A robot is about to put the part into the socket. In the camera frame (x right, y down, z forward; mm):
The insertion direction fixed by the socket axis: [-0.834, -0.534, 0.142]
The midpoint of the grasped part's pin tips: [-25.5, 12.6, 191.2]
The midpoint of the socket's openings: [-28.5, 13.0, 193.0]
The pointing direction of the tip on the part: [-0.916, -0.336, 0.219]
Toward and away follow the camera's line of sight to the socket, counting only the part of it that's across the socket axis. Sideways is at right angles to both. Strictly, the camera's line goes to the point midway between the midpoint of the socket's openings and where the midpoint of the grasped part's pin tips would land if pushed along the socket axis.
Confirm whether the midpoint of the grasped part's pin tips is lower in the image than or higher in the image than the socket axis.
higher
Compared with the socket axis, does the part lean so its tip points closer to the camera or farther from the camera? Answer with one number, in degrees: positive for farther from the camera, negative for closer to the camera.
6
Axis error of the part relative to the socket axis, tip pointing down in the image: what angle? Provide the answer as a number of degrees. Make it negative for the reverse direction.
11
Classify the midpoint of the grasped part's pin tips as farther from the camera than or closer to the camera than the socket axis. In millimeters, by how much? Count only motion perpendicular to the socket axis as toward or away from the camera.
closer, 1.7 mm
